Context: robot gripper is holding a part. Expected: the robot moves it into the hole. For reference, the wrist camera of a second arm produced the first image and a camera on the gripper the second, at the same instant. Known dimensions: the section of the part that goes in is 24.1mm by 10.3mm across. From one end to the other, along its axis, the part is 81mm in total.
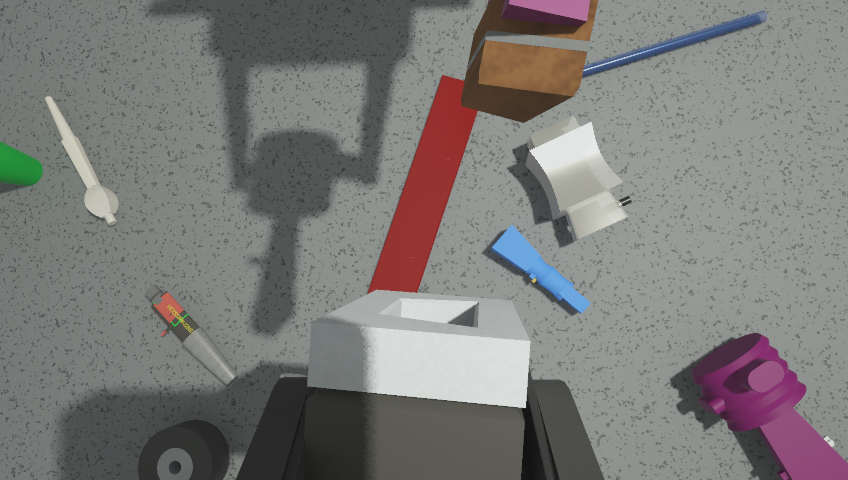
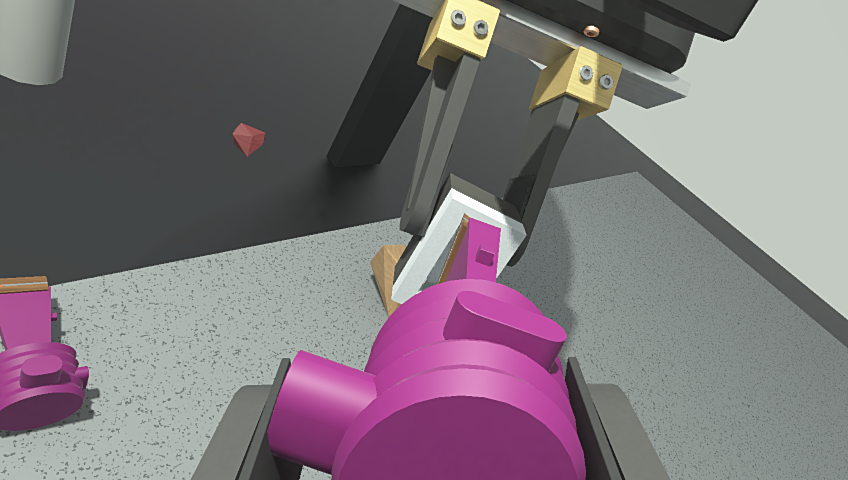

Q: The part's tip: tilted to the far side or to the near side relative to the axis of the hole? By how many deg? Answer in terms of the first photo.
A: 4 degrees to the far side

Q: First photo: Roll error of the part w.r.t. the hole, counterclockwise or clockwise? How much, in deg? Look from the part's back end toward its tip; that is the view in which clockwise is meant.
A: 9 degrees counterclockwise

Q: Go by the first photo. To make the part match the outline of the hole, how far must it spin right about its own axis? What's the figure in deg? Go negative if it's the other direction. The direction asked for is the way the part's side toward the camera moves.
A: -9

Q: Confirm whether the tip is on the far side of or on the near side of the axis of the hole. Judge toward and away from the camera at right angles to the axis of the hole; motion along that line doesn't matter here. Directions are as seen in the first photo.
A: near side

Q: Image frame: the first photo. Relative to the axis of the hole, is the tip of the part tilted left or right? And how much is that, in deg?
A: 7 degrees left

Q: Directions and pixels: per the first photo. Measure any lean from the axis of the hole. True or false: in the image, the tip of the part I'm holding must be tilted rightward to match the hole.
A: True
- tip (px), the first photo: (507, 104)
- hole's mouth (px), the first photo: (433, 308)
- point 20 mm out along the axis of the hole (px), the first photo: (442, 185)
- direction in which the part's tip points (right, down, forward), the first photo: [-0.19, 0.98, 0.08]
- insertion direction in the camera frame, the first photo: [-0.07, 1.00, 0.01]
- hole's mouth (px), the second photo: (456, 268)
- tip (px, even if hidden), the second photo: (466, 258)
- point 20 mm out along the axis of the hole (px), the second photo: (460, 302)
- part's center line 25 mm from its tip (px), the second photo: (464, 302)
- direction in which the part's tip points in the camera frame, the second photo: [0.09, -0.36, 0.93]
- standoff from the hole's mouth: 29 mm
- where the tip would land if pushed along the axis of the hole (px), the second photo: (460, 212)
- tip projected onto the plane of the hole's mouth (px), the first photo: (491, 333)
